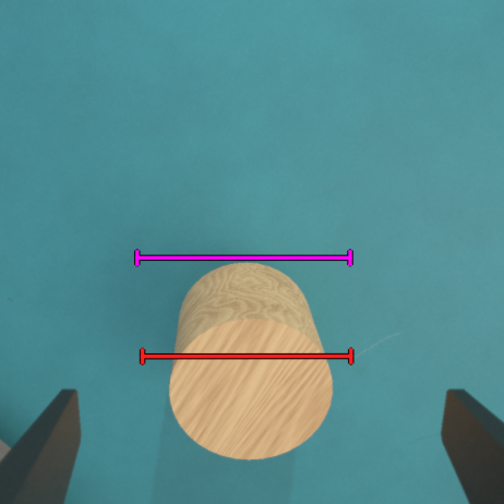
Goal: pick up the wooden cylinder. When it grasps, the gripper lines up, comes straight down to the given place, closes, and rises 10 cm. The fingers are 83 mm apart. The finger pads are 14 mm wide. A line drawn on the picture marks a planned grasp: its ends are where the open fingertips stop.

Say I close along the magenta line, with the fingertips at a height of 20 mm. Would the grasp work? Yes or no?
No
